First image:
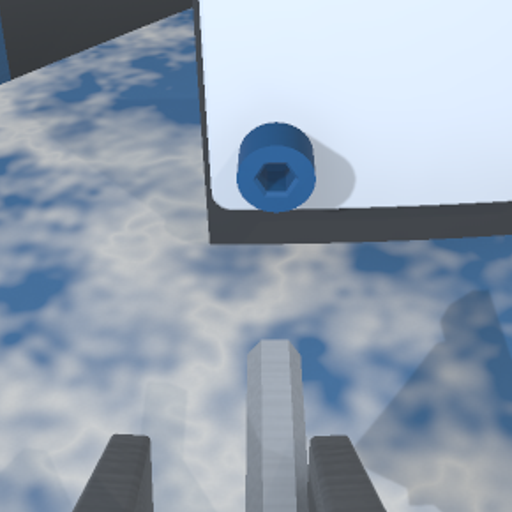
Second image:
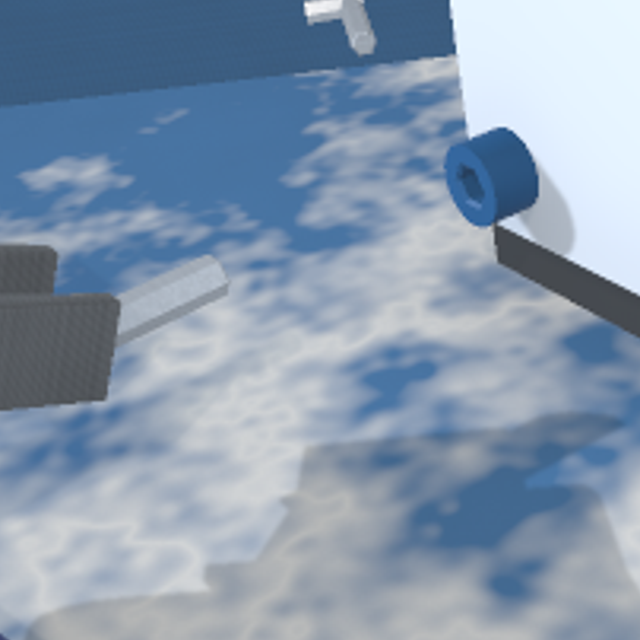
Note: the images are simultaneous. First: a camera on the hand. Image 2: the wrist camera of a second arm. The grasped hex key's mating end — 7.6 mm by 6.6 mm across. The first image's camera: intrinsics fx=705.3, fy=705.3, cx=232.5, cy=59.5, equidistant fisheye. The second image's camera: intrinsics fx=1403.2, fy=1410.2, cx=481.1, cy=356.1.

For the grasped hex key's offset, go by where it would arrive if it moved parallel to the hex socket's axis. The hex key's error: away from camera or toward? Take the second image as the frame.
Toward the camera.
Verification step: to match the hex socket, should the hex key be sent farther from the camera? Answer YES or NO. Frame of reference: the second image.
YES
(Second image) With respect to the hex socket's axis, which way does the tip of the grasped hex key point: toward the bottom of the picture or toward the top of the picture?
up
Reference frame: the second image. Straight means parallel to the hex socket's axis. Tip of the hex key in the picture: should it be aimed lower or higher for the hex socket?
lower
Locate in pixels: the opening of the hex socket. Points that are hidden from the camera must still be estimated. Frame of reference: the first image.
(276, 180)
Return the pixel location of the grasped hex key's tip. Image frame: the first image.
(273, 352)
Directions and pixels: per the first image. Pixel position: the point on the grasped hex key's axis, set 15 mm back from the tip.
(276, 437)
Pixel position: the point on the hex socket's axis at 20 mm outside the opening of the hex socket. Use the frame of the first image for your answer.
(275, 238)
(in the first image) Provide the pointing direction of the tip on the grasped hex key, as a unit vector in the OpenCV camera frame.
[0.02, -0.41, 0.91]
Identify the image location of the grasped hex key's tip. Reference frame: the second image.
(219, 273)
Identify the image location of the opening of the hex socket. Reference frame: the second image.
(469, 186)
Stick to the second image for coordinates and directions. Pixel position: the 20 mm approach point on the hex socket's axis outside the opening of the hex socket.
(380, 224)
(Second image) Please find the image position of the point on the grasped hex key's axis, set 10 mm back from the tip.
(167, 297)
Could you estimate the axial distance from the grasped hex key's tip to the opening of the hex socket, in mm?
51.9 mm
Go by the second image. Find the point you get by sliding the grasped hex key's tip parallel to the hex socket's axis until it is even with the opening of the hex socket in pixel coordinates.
(467, 170)
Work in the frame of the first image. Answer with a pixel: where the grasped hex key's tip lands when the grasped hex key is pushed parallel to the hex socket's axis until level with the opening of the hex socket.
(275, 166)
